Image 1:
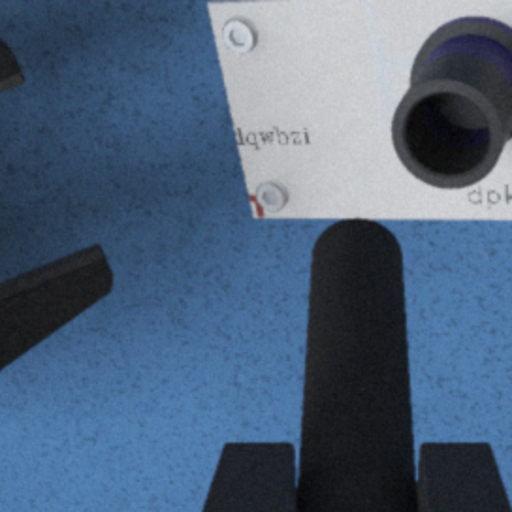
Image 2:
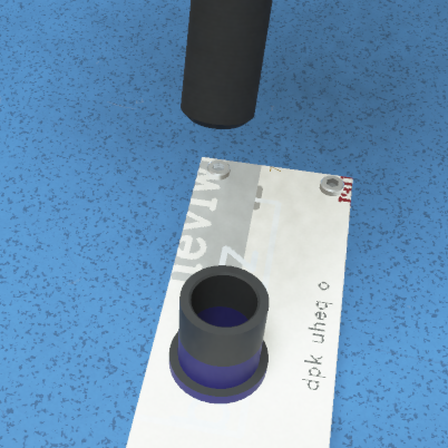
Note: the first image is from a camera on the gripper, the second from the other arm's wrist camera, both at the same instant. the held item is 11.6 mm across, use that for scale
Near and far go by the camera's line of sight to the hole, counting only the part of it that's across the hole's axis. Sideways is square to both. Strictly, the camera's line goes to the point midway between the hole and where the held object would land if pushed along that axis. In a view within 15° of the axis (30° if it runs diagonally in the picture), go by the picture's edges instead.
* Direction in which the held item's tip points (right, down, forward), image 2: [-0.08, 0.79, 0.61]
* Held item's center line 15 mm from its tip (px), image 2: (229, 18)
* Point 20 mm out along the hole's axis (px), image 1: (415, 193)
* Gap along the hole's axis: 4.53 cm
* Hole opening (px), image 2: (224, 299)
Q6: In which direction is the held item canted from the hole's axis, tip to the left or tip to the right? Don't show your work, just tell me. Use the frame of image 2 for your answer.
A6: Left
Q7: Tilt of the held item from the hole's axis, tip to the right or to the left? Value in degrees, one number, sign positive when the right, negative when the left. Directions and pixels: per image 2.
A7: -3
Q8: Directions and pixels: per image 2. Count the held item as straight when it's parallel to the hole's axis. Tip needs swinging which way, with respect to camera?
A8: Away from the camera.
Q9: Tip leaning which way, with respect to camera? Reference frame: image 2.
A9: Toward the camera.
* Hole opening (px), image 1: (446, 136)
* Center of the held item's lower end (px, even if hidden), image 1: (357, 254)
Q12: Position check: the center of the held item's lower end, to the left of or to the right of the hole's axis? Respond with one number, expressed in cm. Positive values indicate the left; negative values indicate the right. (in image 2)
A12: +0.41
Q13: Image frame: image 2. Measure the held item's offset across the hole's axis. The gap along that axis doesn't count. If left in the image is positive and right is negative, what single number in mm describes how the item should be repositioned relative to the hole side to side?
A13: -4.1 mm
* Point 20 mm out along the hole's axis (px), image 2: (231, 230)
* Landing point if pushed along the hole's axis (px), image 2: (203, 298)
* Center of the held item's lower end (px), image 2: (216, 117)
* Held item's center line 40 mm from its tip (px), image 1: (357, 452)
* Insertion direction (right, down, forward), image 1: [0.29, -0.64, 0.71]
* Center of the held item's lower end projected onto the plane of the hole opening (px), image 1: (439, 111)
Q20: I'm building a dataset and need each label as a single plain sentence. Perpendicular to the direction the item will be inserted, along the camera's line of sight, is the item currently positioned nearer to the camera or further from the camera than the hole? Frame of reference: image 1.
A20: It is positioned nearer to the camera.
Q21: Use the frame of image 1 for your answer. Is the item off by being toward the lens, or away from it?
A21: Toward the lens, 3.0 mm.
